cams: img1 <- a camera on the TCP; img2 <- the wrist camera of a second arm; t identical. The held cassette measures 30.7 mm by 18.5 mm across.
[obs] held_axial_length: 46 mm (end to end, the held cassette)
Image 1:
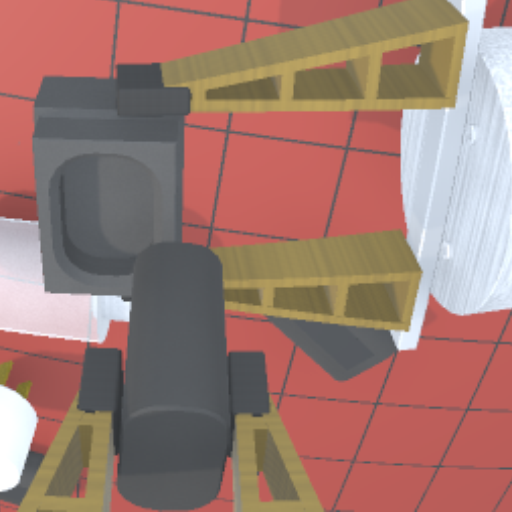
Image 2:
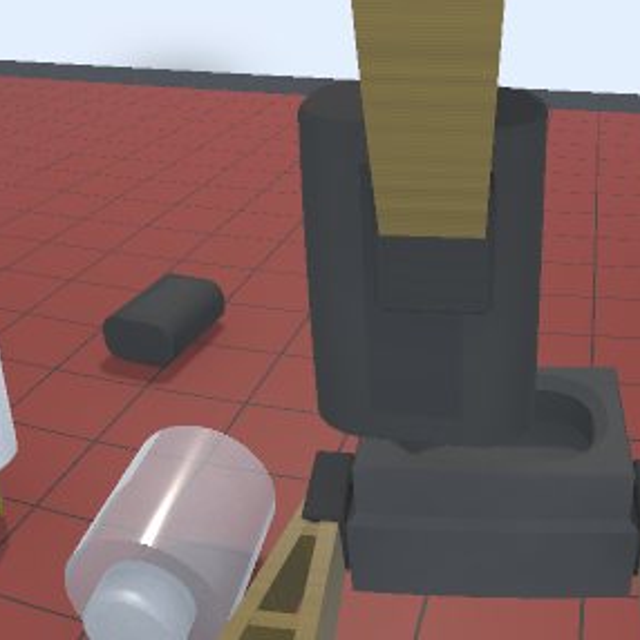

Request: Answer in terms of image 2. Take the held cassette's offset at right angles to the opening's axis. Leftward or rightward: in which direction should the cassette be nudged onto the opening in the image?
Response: Rightward

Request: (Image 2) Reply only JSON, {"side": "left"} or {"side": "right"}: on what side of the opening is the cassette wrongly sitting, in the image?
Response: {"side": "left"}

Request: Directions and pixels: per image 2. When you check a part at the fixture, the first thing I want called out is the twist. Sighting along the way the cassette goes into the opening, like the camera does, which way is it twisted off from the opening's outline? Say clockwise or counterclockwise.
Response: clockwise

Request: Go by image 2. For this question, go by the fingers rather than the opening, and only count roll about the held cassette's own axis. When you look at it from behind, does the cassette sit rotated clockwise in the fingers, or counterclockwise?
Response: clockwise

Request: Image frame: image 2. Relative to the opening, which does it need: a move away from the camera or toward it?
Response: away
